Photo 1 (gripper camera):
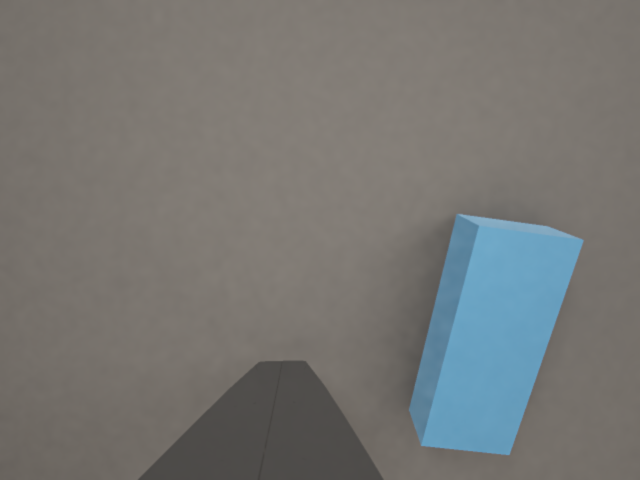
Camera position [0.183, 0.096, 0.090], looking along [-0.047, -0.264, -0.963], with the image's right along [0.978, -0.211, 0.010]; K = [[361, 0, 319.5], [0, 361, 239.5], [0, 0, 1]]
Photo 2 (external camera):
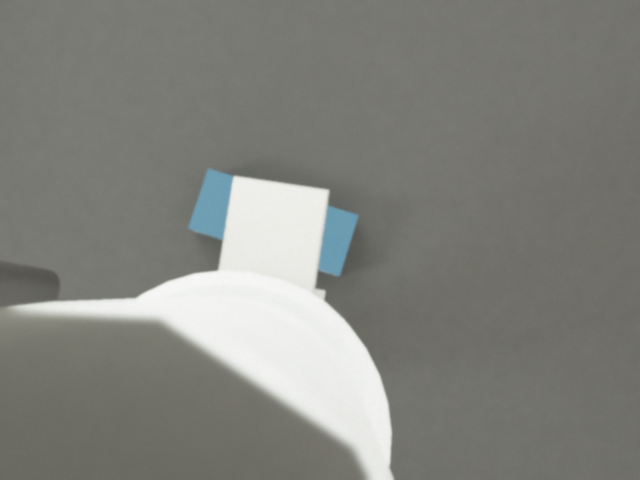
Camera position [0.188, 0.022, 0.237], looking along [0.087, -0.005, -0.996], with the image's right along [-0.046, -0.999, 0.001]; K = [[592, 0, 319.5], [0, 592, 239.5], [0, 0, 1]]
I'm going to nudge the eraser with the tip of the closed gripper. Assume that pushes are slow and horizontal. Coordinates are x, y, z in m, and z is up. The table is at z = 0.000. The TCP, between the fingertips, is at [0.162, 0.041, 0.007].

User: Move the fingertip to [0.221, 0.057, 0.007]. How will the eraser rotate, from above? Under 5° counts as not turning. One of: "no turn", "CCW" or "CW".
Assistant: CW

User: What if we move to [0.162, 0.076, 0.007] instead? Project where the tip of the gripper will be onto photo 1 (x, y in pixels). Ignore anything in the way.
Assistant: [248, 245]

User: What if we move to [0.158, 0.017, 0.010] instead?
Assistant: [288, 452]

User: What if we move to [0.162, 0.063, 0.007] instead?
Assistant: [262, 294]
